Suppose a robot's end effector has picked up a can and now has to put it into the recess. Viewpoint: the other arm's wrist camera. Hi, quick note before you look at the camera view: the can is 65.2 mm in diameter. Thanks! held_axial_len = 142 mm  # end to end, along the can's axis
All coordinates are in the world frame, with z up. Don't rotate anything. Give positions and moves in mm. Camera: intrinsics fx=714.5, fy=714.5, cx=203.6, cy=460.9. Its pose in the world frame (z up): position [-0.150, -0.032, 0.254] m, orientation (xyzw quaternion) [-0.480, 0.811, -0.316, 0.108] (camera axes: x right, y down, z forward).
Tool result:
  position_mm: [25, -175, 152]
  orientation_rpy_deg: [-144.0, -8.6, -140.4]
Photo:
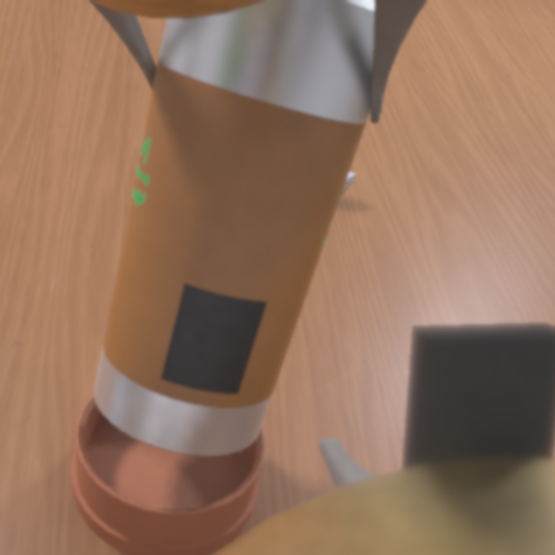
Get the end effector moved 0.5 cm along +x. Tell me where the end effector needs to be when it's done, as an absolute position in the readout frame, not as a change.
[30, -175, 152]
